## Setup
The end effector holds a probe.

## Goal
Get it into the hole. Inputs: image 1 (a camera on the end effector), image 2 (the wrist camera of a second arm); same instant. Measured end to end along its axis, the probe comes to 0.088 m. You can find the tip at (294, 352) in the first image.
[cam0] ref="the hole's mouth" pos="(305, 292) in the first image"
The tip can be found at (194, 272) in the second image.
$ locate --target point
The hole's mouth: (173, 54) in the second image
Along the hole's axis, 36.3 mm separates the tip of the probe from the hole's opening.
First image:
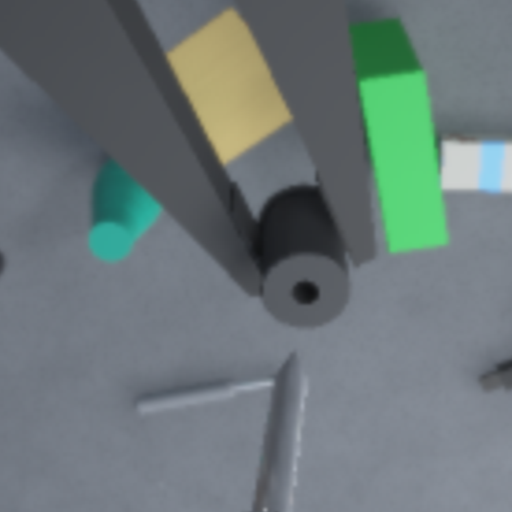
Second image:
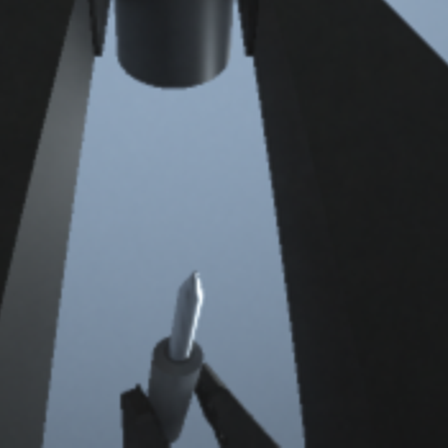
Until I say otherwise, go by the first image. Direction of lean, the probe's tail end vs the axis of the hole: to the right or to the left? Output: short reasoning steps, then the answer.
Tip at (294, 352)
20 mm back along its center line: (279, 455)
If it were straight, that would be at (293, 456)
The difference has a component of 14.0 px to the left
At about 8.74 px/mm, that's 14.0 / 8.74 = 1.6 mm
Its tail end leans asin(1.6 / 20) = 5° that way, so its tip points to the right
Final answer: Left

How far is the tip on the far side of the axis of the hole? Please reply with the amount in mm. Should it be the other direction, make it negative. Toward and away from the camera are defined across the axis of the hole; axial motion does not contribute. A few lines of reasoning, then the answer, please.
The first image: tip at (294, 352), hole at (305, 292)
The second image: tip at (194, 272), hole at (173, 54)
Let g be the gap along the axis, d the offset away from the first image's camera, and s the offset to the right in the first image
s ≈ -1.8 mm
In the first image it looks 7.9 mm out along the axis: 0.53 g + 0.85 d + 0.01 s = 7.9
In the second image it looks 36.7 mm out along the axis: 0.78 g - 0.58 d - 0.23 s = 36.7
Solving: g = 36.5 mm, d = -13.5 mm
Final answer: -13.5
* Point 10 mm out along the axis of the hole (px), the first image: (306, 325)
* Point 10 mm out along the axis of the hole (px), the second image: (173, 106)
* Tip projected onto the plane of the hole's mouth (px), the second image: (201, 120)
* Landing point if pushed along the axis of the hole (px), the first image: (294, 224)
